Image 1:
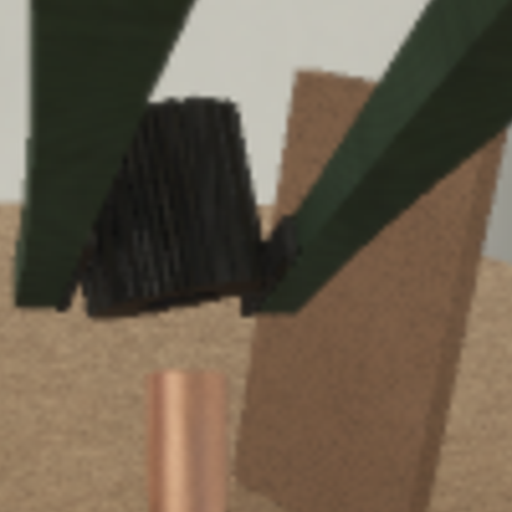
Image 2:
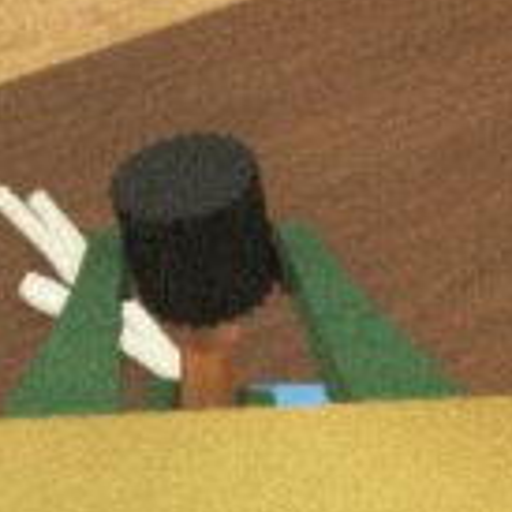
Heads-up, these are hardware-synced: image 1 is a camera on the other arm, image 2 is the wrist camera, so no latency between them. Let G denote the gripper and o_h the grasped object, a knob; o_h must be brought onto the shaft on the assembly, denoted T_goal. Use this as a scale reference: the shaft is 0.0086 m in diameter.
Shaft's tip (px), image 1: (185, 375)
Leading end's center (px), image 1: (179, 300)
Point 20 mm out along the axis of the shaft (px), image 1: (182, 188)
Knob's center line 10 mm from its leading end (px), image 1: (161, 209)
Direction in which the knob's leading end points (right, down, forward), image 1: [0.19, 0.98, 0.01]
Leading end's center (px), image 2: (208, 279)
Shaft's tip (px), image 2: (208, 331)
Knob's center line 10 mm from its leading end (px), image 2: (195, 226)
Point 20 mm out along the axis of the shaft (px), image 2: (209, 223)
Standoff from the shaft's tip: 8.3 mm
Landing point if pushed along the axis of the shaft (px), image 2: (207, 322)
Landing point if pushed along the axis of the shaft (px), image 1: (180, 377)
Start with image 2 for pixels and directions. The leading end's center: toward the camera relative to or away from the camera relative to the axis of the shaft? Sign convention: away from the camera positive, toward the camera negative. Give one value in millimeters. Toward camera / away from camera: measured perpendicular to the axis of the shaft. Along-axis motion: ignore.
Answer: 2.0
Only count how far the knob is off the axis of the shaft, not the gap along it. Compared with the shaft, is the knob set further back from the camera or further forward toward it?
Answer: Further back
